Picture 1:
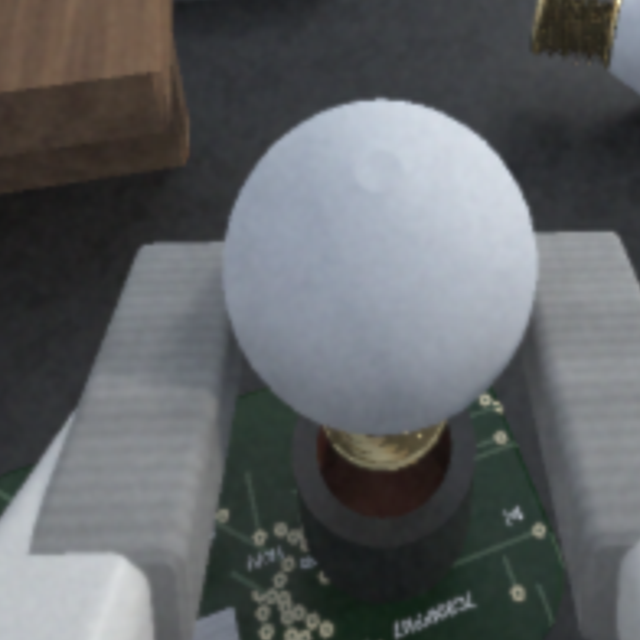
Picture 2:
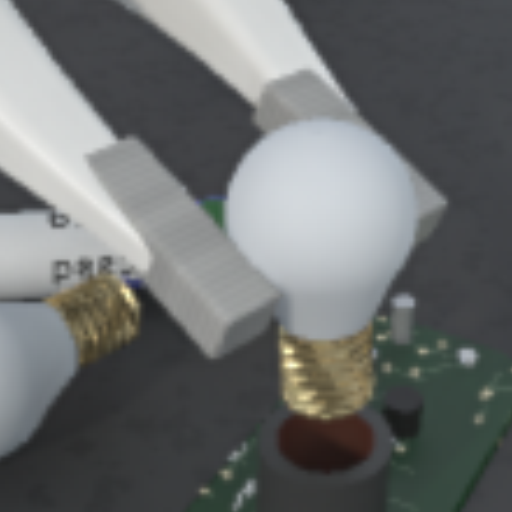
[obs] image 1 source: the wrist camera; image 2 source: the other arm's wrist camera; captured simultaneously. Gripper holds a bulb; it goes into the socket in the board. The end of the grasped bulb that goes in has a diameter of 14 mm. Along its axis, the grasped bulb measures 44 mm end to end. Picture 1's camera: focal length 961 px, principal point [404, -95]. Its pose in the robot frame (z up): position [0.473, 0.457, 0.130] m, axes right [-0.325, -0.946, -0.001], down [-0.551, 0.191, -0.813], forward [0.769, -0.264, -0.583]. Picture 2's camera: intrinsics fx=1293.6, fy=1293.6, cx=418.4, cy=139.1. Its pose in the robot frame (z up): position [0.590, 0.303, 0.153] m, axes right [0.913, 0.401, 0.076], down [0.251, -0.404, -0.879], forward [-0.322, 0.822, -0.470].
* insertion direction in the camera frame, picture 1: [0.00, 0.81, 0.58]
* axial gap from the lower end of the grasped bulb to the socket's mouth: 9 mm
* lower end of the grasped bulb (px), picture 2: [328, 392]
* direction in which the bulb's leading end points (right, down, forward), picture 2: [0.00, 0.91, 0.42]
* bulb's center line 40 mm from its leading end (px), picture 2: [319, 152]
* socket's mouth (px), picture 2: [325, 438]
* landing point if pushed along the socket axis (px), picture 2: [325, 438]
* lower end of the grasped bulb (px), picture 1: [383, 402]
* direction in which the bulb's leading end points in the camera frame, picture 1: [-0.01, 0.75, 0.66]
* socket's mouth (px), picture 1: [384, 443]
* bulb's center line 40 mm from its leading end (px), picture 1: [379, 197]
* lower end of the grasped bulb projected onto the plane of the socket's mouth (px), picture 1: [384, 444]
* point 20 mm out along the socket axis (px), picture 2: [331, 333]

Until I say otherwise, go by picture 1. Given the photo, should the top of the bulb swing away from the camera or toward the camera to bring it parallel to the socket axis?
away

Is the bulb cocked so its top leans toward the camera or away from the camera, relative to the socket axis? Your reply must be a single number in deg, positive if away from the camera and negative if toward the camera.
-6
